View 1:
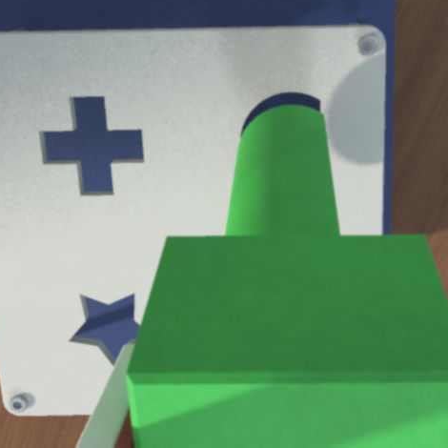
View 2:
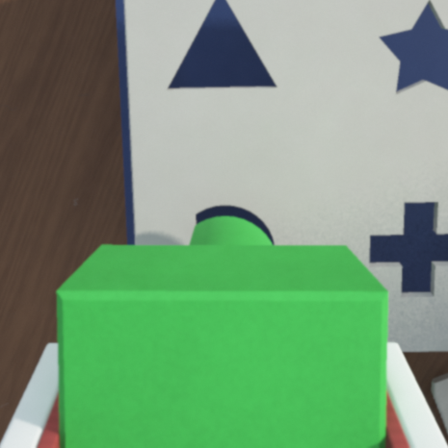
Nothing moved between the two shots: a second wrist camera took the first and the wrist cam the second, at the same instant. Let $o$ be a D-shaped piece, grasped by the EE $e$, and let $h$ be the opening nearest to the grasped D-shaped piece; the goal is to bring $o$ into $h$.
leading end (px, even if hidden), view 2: (225, 268)
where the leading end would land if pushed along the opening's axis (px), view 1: (292, 143)
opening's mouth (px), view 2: (225, 253)
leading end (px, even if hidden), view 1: (291, 156)
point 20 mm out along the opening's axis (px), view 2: (225, 275)
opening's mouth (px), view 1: (291, 143)

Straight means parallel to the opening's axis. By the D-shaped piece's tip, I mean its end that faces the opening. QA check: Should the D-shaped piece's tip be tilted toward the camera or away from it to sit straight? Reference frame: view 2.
The tip should be tilted 7° toward the camera.
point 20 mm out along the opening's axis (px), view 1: (291, 160)
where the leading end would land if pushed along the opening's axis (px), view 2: (224, 253)
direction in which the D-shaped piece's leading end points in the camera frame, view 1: [-0.01, -0.43, 0.90]

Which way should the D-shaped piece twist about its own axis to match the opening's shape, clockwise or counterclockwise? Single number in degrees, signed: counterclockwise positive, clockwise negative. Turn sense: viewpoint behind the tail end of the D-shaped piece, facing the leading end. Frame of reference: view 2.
1
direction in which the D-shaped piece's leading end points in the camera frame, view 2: [0.01, -0.09, 1.00]
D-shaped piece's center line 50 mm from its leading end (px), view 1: (293, 242)
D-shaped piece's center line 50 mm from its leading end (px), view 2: (224, 311)

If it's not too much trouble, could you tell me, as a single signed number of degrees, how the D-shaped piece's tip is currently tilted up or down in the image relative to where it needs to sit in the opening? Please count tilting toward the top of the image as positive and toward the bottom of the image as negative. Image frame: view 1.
+7°

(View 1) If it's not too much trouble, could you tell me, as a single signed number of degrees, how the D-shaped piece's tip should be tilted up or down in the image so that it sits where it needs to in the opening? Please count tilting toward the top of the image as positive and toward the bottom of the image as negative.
-7°
